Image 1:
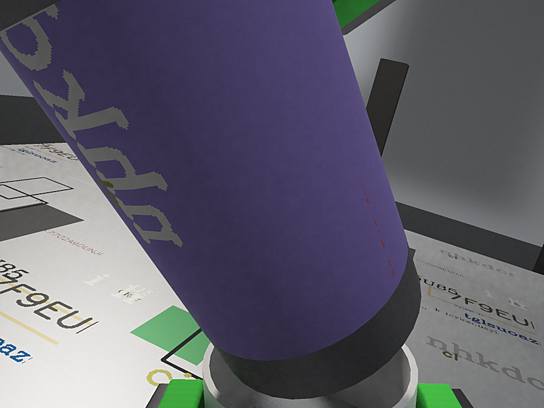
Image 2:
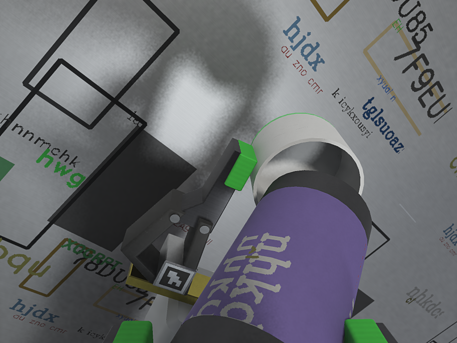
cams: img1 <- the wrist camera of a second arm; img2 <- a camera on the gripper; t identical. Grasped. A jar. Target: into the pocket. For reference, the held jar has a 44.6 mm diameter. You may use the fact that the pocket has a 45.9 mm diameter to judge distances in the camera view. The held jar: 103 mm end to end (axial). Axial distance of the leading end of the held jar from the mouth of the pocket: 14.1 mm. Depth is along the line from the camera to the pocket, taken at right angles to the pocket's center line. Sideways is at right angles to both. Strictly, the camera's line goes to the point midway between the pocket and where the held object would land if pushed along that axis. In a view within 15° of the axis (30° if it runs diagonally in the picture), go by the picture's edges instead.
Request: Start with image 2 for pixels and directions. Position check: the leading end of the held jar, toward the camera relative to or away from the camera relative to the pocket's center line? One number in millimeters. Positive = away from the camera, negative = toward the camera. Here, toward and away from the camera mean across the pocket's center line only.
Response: +3
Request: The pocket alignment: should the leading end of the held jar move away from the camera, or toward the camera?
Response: Toward
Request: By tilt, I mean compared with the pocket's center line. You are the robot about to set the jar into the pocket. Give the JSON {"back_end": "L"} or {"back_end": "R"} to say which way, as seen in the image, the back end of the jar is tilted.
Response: {"back_end": "L"}
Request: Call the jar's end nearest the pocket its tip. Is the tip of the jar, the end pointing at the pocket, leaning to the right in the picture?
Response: Yes
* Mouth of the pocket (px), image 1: (308, 356)
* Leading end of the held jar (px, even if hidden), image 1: (318, 309)
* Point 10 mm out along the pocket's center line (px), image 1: (308, 318)
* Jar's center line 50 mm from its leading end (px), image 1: (216, 107)
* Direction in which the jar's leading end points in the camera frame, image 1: [0.38, 0.77, 0.50]
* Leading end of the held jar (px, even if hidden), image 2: (315, 213)
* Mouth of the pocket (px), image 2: (308, 189)
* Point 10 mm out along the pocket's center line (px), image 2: (313, 201)
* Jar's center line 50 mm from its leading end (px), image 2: (275, 308)
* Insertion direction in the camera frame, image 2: [-0.03, -0.48, 0.88]
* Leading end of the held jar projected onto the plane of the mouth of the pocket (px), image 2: (308, 195)
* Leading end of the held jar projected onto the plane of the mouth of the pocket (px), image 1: (317, 365)
